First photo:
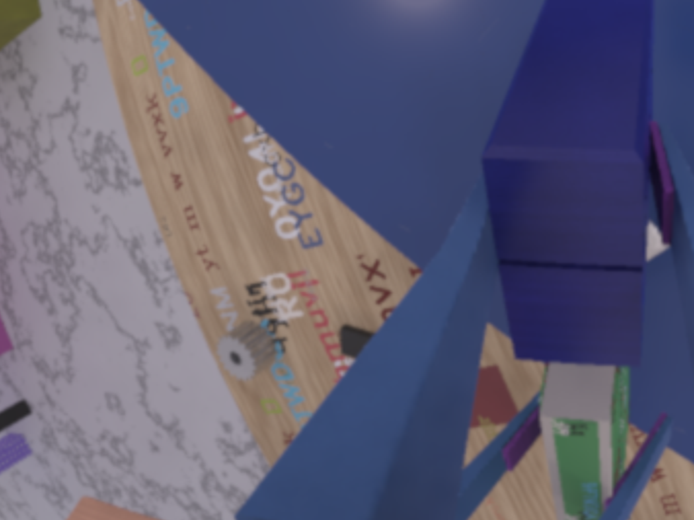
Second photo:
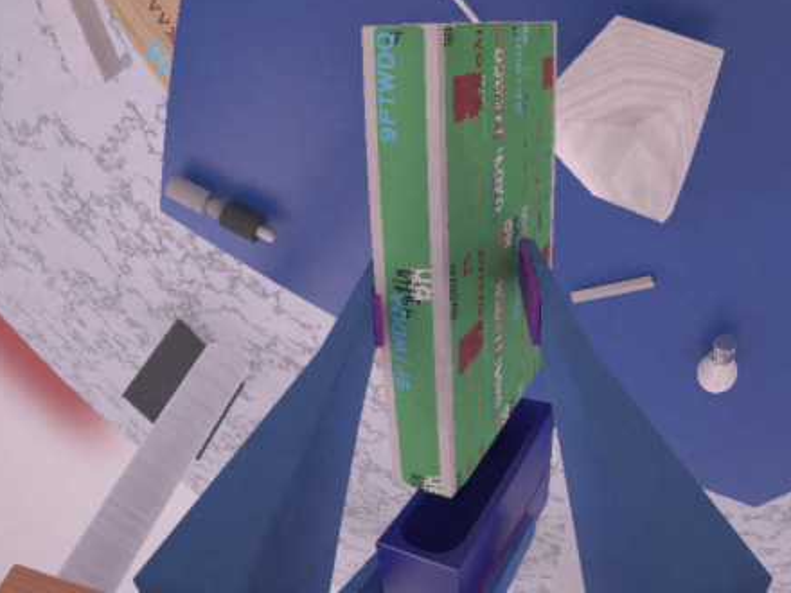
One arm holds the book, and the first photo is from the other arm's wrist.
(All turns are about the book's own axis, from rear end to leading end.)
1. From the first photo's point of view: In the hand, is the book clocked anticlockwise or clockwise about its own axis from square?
Anticlockwise
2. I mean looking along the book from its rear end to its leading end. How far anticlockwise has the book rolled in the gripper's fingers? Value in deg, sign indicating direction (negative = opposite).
-25
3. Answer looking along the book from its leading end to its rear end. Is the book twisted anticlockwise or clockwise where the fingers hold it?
Anticlockwise
